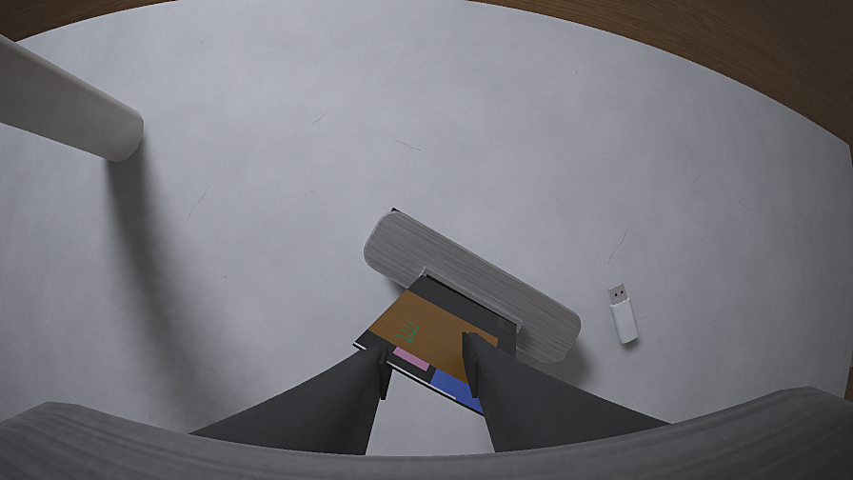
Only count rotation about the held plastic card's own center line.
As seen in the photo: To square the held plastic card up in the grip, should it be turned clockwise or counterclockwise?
counterclockwise
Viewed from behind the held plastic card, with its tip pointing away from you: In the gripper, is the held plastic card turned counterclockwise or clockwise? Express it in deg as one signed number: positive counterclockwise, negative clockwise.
-27.2
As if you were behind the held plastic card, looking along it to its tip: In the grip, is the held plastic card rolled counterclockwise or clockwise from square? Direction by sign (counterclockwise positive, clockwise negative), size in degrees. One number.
-27.2
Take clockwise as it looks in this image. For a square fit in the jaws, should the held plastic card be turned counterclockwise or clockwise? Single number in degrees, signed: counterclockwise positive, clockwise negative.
27.2
